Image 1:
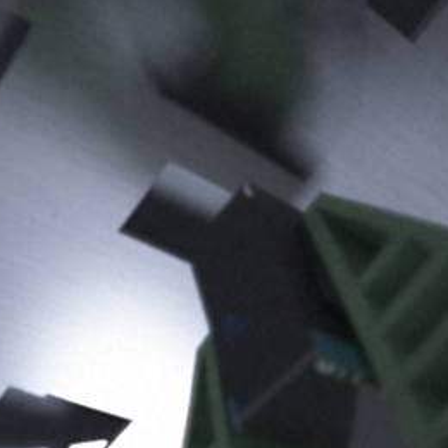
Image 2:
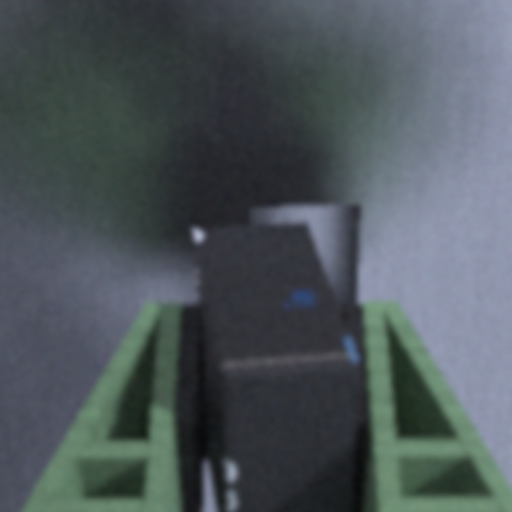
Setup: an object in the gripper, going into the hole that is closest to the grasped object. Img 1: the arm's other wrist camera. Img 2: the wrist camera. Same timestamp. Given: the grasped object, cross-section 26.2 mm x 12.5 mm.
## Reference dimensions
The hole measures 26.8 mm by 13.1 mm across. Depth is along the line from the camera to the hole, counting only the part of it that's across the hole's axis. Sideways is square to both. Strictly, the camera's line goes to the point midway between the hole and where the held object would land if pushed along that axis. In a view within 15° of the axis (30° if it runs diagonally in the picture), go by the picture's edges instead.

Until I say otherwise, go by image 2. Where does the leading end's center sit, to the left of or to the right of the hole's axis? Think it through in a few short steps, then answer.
Leading end at [251, 325], hole at [304, 303]
Gap along the axis ≈ 10.3 mm
Pushed straight in, it lands at [245, 280]
Its miss has a component of 54.3 px to the left
Scale that way ≈ 8.24 px/mm
Offset = 54.3 / 8.24 = 6.6 mm
Answer: left
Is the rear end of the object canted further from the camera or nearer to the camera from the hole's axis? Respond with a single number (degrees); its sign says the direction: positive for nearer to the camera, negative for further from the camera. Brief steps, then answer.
If it were straight, the object would be seen about 32° from end-on
It's seen about 32° from end-on
Its rear end leans 32 - 32 = 0°
Answer: 0
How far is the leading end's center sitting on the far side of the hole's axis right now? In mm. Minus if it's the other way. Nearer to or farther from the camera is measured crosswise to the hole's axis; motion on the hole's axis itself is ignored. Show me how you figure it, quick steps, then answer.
Image 2: leading end at [251, 325], hole at [304, 303]
Image 1: leading end at [288, 250], hole at [217, 233]
Let g be the gap along the axis, d the offset away from image 2's camera, and s the offset to the right in image 2
s ≈ -6.6 mm
In image 2 it looks 1.3 mm out along the axis: 0.53 g + 0.85 d + 0.03 s = 1.3
In image 1 it looks 5.8 mm out along the axis: 0.64 g - 0.57 d + 0.51 s = 5.8
Solving: g = 10.2 mm, d = -4.6 mm
Answer: -4.6
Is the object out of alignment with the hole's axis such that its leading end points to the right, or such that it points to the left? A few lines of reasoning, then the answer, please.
Leading end at [251, 325]
20 mm back along its center line: [277, 426]
If it were straight, that would be at [264, 429]
The difference has a component of 12.7 px to the right
At about 9.79 px/mm, that's 12.7 / 9.79 = 1.3 mm
Its rear end leans asin(1.3 / 20) = 4° that way, so its leading end points to the left
Answer: left
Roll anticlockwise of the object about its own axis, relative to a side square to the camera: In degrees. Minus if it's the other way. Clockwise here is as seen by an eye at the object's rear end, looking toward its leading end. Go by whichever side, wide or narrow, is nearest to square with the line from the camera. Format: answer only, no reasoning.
-12
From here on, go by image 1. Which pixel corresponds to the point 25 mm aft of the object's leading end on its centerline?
[349, 397]
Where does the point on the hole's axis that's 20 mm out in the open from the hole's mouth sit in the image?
[255, 327]
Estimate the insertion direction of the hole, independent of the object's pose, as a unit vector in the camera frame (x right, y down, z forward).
[-0.17, -0.65, 0.74]
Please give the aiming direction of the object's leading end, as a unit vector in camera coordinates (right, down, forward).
[-0.14, -0.70, 0.70]
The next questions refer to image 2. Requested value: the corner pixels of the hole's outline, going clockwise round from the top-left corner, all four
[250, 208], [361, 204], [354, 391], [251, 396]
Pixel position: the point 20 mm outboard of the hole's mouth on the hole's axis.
[322, 397]
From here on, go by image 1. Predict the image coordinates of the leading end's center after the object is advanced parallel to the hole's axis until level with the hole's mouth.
[265, 207]
